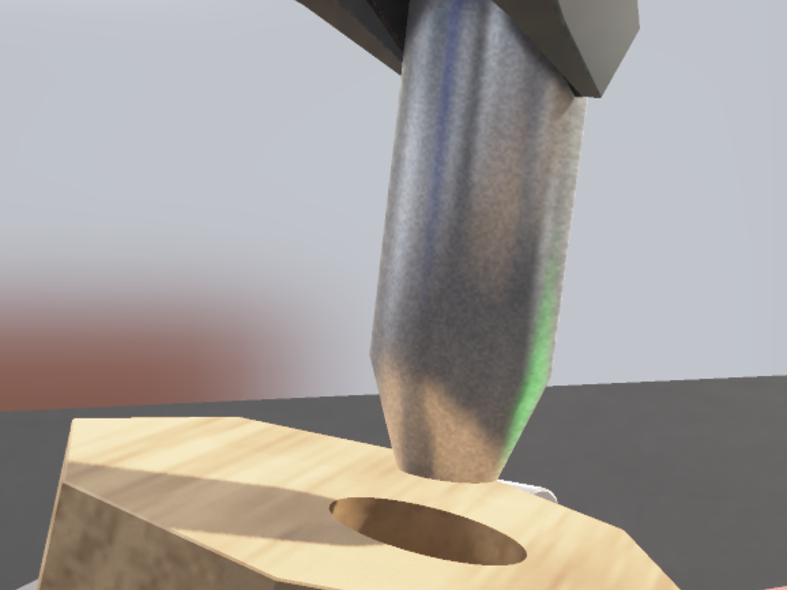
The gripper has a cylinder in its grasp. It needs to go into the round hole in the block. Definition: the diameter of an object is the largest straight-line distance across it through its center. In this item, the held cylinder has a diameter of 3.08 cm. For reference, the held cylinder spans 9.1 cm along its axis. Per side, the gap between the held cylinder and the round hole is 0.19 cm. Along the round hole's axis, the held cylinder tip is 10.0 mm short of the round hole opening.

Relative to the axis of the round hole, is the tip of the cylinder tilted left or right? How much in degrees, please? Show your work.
Tip at (447, 472)
50 mm back along its center line: (483, 176)
If it were straight, that would be at (521, 184)
The difference has a component of 38.5 px left
At about 6.07 px/mm, that's 38.5 / 6.07 = 6.3 mm
Its tail end leans asin(6.3 / 50) = 7° that way, so its tip points right
Answer: 7 degrees right
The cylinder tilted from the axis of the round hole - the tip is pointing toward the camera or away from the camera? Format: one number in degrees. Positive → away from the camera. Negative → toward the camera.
-1
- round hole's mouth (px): (428, 530)
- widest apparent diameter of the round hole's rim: 203 px
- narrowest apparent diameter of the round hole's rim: 48 px
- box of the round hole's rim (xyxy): [329, 497, 526, 565]
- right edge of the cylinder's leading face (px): (497, 478)
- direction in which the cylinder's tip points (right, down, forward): [-0.13, 0.98, 0.17]
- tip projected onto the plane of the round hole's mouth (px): (433, 528)
